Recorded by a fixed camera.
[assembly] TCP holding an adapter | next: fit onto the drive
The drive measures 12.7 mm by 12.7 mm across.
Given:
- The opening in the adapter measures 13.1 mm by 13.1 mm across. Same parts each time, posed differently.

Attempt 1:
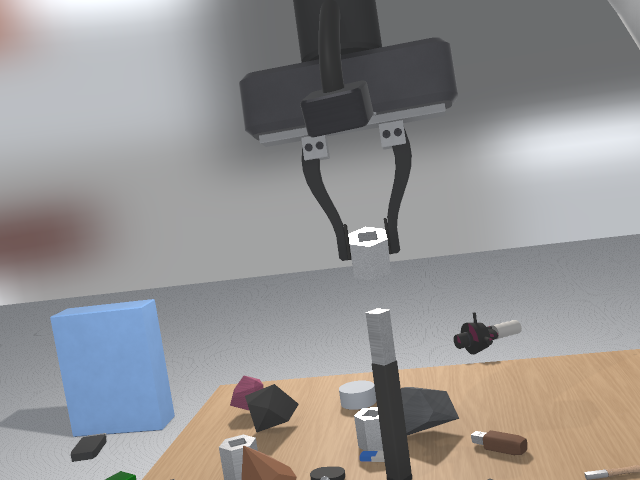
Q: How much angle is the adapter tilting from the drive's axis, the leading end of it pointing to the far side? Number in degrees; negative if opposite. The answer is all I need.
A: 20.9
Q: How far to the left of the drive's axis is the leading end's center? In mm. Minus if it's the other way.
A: 0.4
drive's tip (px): (377, 311)

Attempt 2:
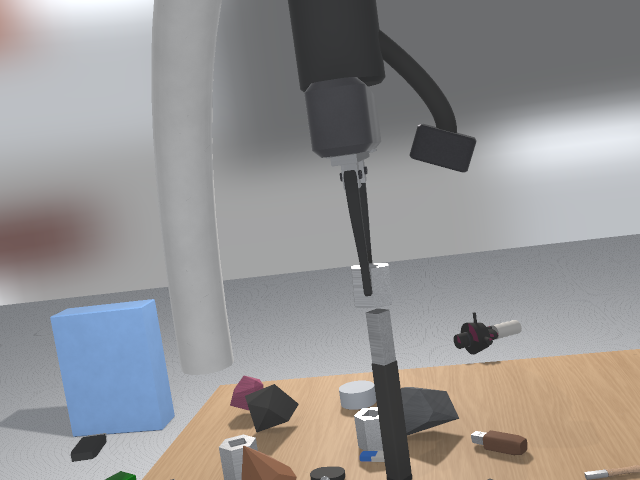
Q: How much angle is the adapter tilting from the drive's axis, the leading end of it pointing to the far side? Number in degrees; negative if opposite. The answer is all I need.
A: -2.5
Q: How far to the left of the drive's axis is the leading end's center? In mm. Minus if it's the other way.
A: 2.6
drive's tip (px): (377, 311)

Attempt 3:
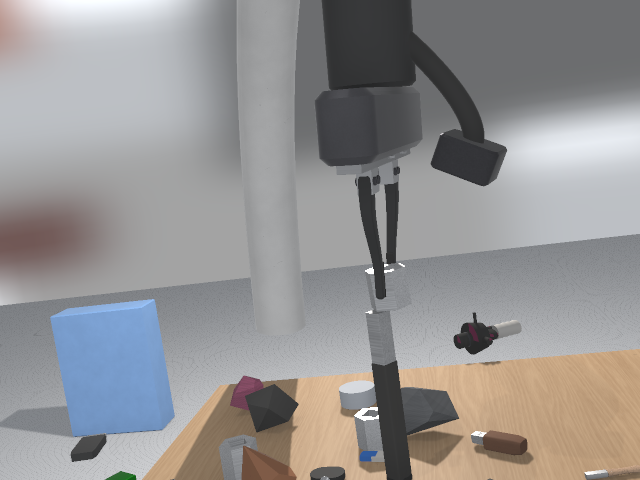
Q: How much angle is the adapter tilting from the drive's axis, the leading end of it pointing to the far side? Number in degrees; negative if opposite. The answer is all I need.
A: 1.9
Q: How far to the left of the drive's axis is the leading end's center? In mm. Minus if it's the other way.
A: -10.4
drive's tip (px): (377, 311)

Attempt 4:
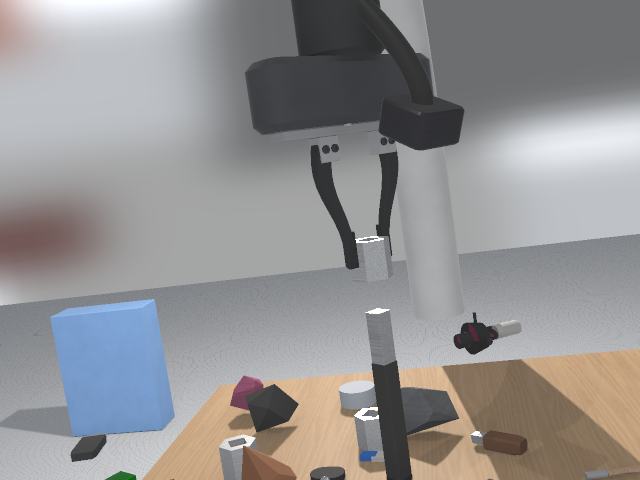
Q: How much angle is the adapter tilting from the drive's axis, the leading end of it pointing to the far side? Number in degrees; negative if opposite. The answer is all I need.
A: 0.0
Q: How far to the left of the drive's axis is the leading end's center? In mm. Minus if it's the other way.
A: 0.0
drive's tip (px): (377, 311)

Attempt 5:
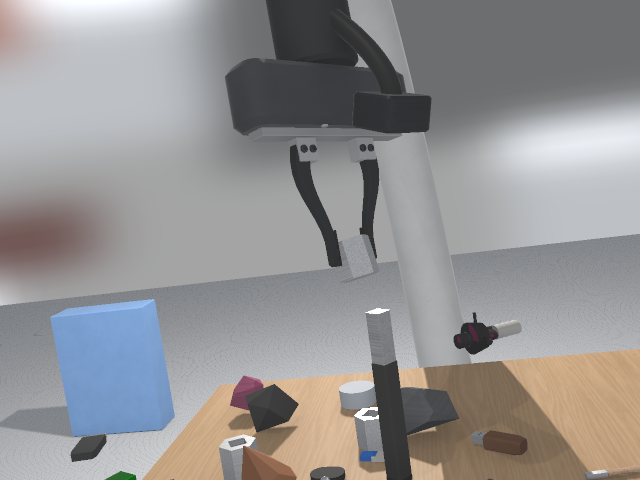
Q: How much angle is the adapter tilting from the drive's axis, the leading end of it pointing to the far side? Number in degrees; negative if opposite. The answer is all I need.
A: -13.7
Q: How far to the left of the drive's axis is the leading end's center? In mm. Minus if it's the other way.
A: 8.9
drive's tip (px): (377, 311)

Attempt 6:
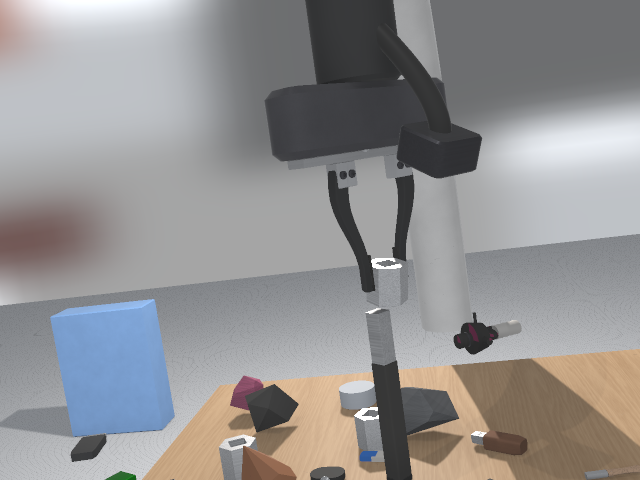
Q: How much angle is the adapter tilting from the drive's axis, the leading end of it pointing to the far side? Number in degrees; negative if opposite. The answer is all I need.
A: 6.9
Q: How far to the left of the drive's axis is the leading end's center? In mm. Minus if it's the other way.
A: -7.9
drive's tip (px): (377, 311)

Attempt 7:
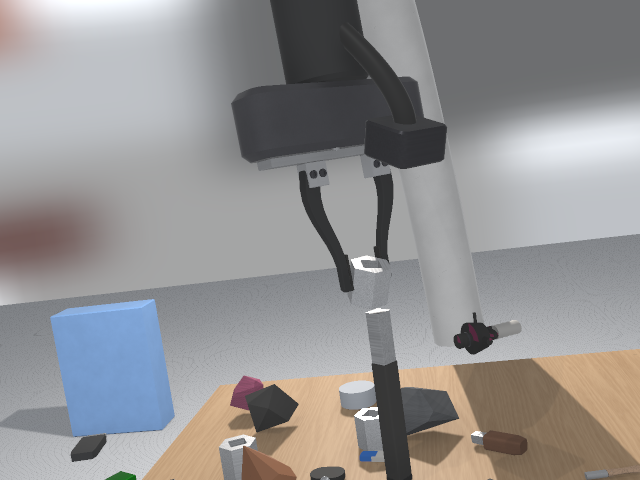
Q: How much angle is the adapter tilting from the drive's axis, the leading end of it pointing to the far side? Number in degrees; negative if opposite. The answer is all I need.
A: 14.3
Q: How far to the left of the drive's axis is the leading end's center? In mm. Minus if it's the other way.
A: 6.2
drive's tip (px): (377, 311)

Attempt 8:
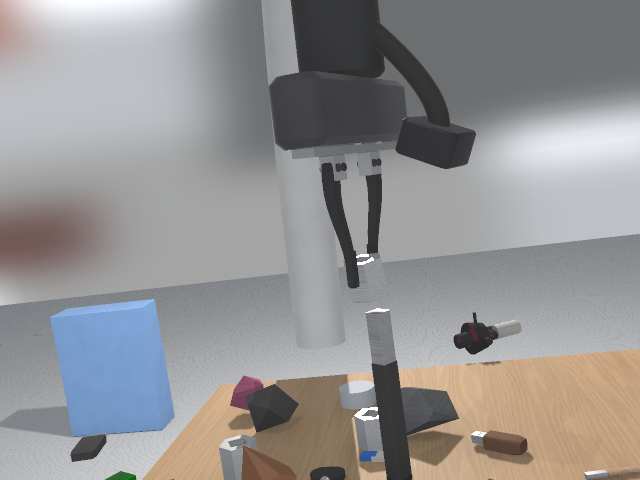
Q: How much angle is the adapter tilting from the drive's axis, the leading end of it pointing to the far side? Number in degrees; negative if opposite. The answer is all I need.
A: 4.4
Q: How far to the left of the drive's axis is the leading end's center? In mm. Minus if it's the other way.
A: 3.5
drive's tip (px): (377, 311)
